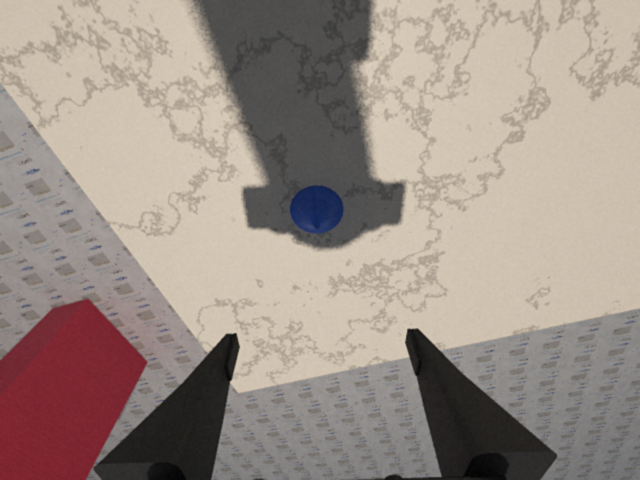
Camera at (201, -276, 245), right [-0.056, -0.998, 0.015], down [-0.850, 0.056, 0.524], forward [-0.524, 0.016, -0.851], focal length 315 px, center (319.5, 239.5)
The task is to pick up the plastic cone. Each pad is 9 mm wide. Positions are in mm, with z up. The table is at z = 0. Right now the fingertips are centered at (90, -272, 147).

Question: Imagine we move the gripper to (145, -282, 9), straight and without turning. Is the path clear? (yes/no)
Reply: yes

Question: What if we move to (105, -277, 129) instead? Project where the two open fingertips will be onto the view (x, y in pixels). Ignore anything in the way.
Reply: (250, 285) and (409, 281)

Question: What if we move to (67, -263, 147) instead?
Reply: (228, 372) and (383, 368)

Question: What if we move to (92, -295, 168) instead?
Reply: (285, 375) and (478, 369)

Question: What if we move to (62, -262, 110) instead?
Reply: (244, 323) and (369, 319)

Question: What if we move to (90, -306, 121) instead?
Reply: (314, 295) and (459, 291)

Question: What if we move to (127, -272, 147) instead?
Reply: (220, 273) and (414, 268)

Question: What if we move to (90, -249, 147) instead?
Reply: (187, 342) and (354, 337)

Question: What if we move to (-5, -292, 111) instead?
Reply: (303, 389) and (409, 386)
